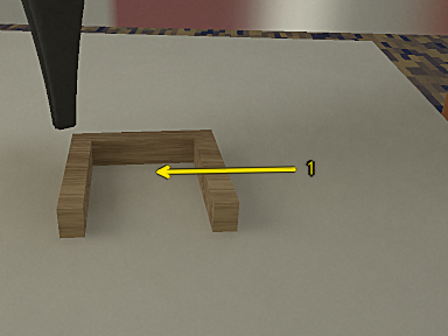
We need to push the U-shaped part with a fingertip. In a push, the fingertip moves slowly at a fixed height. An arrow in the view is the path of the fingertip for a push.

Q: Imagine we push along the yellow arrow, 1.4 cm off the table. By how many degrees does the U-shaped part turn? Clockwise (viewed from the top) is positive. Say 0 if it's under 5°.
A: 10
